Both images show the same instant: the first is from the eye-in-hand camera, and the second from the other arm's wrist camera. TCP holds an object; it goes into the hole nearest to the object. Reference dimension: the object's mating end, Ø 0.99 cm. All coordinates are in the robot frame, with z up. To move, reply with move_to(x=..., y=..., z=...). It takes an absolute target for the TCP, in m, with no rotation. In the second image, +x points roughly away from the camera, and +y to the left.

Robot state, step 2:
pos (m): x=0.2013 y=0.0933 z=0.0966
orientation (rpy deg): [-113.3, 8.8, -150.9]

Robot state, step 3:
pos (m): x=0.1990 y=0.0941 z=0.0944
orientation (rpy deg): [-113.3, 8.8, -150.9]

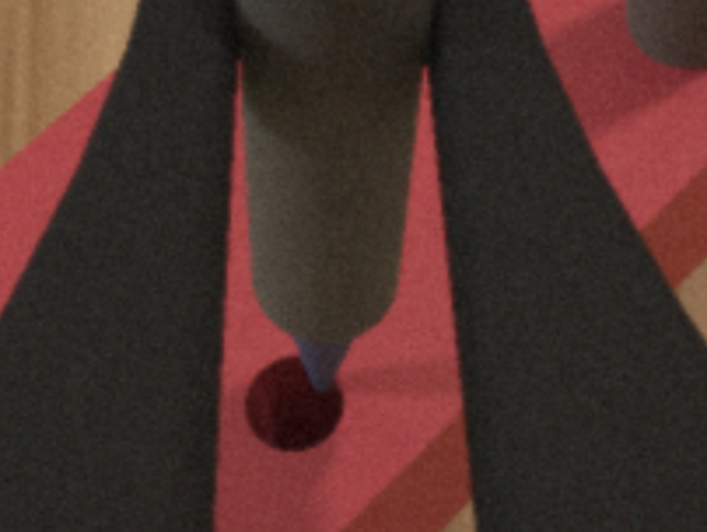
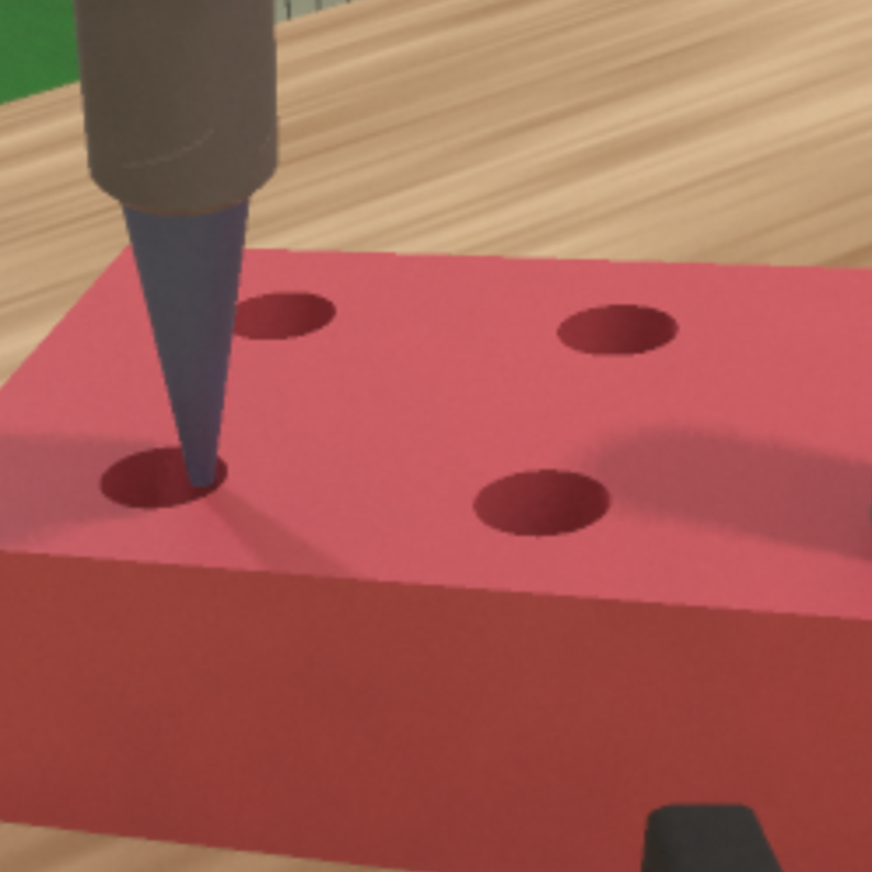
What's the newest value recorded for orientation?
[-113.3, 8.8, -150.9]

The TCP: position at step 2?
x=0.2013 y=0.0933 z=0.0966

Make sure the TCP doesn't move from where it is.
move_to(x=0.1990, y=0.0941, z=0.0944)

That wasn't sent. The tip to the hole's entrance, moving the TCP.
move_to(x=0.2006, y=0.0973, z=0.0941)
